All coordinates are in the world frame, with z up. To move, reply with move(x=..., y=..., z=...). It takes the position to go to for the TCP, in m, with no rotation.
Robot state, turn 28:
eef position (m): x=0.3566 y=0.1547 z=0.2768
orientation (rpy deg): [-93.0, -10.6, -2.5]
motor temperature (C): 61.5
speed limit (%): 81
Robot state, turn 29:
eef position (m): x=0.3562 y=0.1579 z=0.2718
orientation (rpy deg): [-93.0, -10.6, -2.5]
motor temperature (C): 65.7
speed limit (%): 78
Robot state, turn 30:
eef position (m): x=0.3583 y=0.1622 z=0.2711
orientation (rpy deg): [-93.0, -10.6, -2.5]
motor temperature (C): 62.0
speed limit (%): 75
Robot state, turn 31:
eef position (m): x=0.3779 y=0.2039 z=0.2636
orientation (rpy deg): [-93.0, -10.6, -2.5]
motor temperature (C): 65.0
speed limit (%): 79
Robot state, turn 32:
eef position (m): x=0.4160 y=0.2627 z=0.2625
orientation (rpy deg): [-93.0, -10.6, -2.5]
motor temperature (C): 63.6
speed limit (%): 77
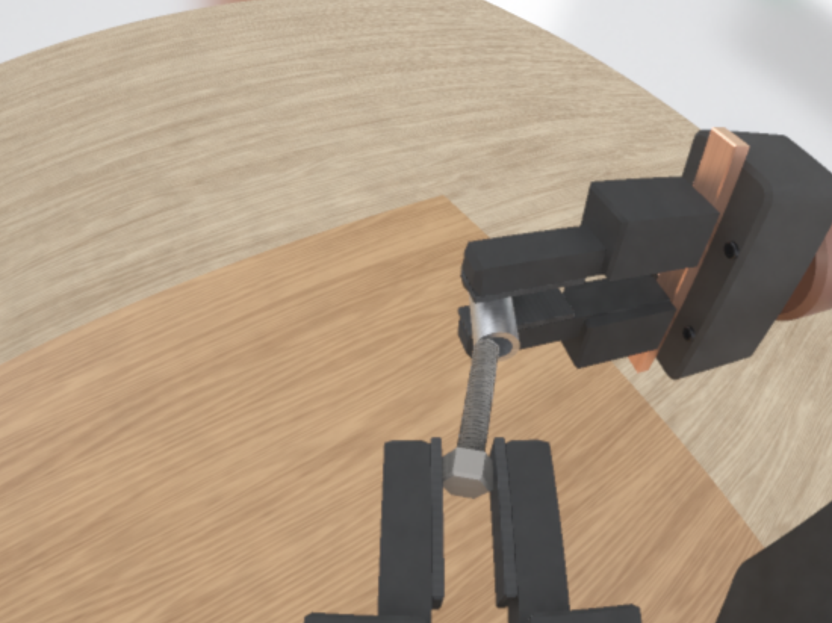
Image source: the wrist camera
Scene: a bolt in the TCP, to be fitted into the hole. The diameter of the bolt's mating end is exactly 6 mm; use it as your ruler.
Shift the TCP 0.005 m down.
move(x=0.4160, y=0.2627, z=0.2575)
